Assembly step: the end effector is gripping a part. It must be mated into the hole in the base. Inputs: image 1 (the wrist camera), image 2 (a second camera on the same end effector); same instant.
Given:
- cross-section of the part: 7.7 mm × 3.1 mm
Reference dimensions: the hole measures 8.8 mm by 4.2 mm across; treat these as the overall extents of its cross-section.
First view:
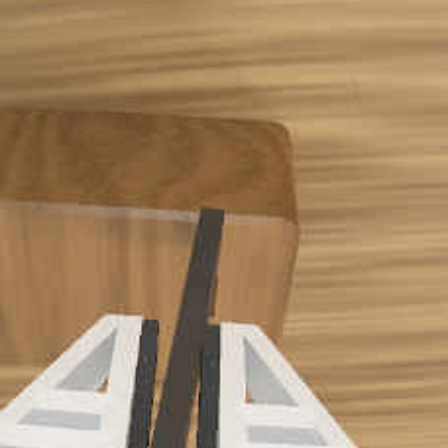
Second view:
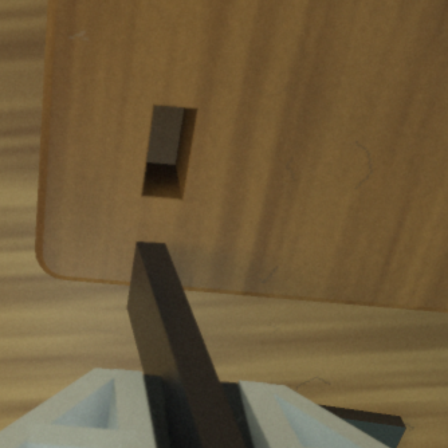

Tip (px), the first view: (211, 230)
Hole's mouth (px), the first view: (200, 297)
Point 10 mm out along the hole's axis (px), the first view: (198, 349)
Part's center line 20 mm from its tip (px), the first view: (189, 342)
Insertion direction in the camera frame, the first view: [0.05, -0.68, 0.73]
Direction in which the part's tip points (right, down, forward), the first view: [0.14, -0.68, 0.72]
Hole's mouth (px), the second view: (169, 154)
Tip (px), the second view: (145, 275)
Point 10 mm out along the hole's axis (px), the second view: (176, 188)
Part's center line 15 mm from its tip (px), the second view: (167, 344)
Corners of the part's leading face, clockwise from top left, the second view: (135, 240), (165, 242), (154, 308), (126, 306)
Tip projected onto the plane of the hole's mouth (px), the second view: (145, 274)
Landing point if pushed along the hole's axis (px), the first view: (211, 228)
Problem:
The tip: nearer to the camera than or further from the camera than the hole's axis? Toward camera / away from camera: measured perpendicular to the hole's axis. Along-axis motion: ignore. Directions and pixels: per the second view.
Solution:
Further
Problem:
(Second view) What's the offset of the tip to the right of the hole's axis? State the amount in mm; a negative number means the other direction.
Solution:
-4.1
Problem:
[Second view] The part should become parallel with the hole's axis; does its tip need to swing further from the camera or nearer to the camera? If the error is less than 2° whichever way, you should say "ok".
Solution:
ok
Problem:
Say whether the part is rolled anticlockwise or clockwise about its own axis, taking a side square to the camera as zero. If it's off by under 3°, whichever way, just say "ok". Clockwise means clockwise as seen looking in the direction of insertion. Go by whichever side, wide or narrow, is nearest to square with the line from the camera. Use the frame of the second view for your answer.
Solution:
Clockwise
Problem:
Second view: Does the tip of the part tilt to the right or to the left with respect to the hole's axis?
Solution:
Left
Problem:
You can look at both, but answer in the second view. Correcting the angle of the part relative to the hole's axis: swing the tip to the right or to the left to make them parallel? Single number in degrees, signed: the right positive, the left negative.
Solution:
5
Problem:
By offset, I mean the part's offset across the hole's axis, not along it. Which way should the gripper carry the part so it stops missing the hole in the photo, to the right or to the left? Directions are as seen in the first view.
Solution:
It should carry it to the left.
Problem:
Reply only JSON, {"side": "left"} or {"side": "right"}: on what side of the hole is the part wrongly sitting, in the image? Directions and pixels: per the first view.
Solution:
{"side": "right"}
